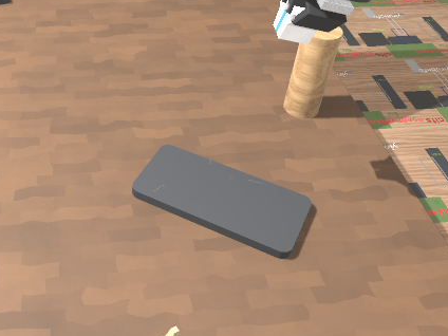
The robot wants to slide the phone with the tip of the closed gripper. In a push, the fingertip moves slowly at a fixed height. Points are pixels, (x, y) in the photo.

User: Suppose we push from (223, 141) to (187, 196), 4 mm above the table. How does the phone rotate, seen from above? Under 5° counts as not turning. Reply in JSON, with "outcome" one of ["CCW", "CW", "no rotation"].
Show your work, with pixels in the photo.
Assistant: In the photo, it goes mostly down.
The center of mass is at (220, 196).
The push's line passes left of the center of mass.
Pushing down, left of the center of mass, turns it counterclockwise.
Answer: {"outcome": "CCW"}
